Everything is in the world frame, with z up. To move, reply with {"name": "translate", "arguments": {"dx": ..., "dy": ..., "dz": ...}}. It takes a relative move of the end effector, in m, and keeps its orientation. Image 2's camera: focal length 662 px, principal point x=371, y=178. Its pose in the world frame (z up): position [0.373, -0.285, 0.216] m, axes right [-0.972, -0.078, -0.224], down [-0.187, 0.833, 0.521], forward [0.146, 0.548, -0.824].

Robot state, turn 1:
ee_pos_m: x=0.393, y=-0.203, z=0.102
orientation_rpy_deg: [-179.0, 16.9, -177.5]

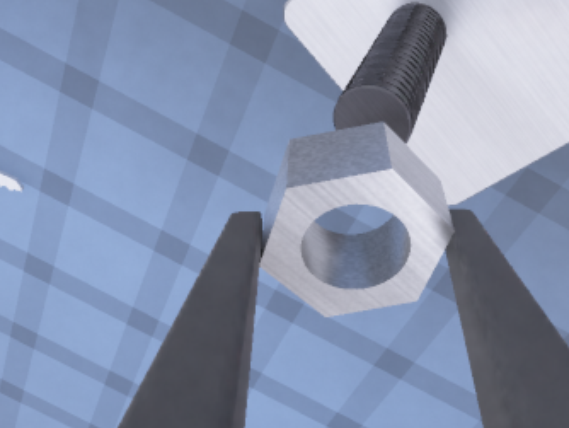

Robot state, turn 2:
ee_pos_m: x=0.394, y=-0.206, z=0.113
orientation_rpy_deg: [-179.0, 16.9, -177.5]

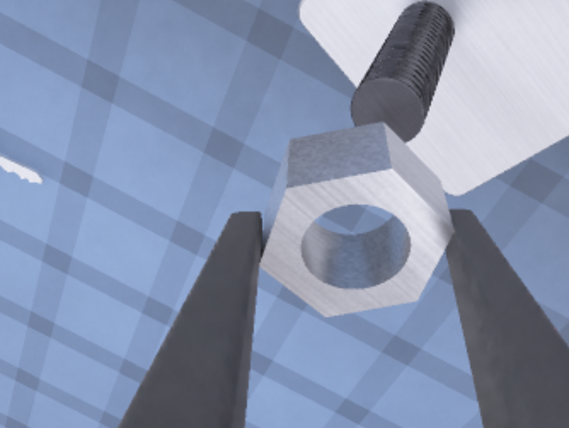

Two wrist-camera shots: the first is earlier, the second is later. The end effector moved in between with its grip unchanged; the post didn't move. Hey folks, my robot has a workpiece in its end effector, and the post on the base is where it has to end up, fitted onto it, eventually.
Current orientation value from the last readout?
[-179.0, 16.9, -177.5]
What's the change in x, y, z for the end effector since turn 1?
x=0.001, y=-0.003, z=0.011
